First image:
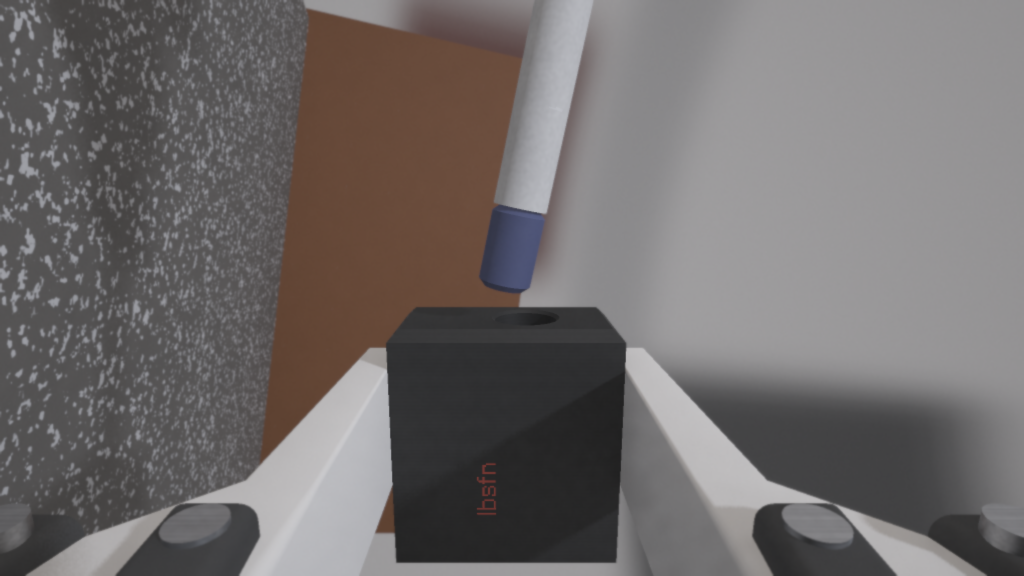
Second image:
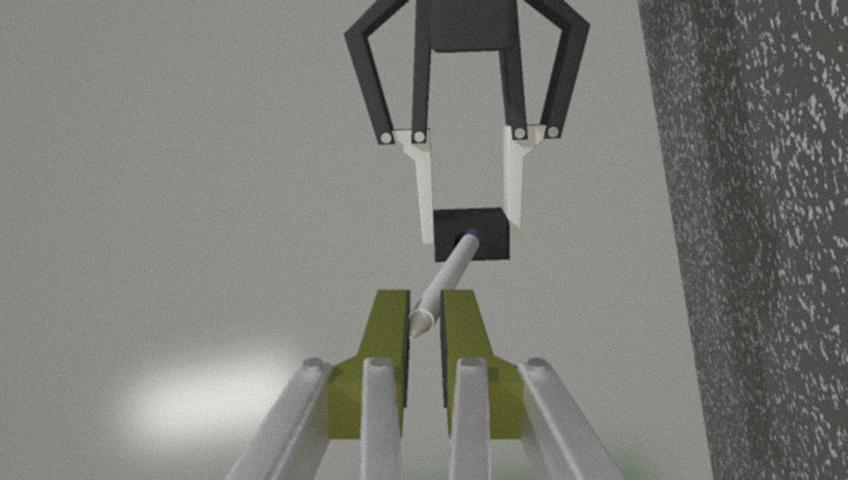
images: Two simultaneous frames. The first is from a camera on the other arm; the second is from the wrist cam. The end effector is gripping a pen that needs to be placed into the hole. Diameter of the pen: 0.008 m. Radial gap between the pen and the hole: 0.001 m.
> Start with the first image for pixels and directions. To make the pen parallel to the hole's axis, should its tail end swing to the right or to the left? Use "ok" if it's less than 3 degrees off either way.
left
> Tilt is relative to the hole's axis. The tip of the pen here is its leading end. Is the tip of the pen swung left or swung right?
It's swung left.
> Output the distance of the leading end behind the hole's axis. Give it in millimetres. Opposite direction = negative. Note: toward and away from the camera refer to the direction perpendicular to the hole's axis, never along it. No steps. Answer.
-4
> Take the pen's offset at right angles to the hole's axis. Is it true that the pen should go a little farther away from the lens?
Yes
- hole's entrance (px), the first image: (525, 316)
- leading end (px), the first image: (503, 288)
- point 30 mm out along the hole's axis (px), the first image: (527, 124)
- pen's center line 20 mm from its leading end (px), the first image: (531, 156)
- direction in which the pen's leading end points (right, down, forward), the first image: [-0.20, 0.96, 0.20]
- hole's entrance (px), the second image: (465, 243)
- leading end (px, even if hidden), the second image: (473, 237)
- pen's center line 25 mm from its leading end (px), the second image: (465, 250)
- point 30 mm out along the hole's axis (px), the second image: (469, 260)
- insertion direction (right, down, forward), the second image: [0.01, -0.23, 0.97]
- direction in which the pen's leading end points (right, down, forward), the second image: [0.21, -0.23, 0.95]
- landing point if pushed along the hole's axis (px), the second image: (473, 234)
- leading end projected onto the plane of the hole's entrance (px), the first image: (503, 323)
